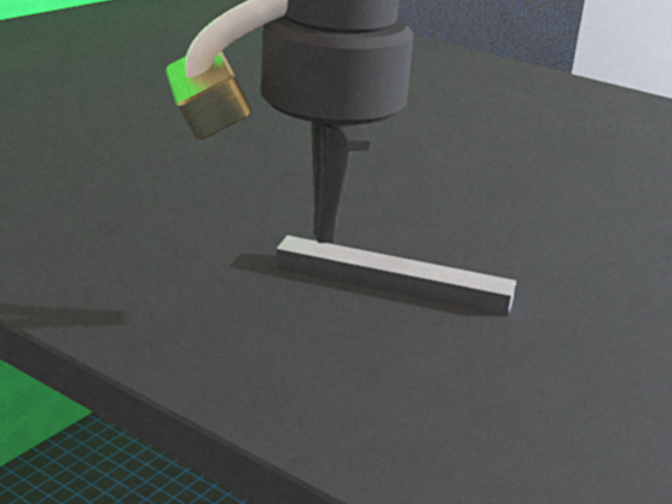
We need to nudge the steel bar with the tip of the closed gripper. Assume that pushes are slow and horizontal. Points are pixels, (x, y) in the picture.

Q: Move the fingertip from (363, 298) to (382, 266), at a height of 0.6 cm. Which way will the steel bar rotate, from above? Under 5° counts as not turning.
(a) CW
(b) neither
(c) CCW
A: a
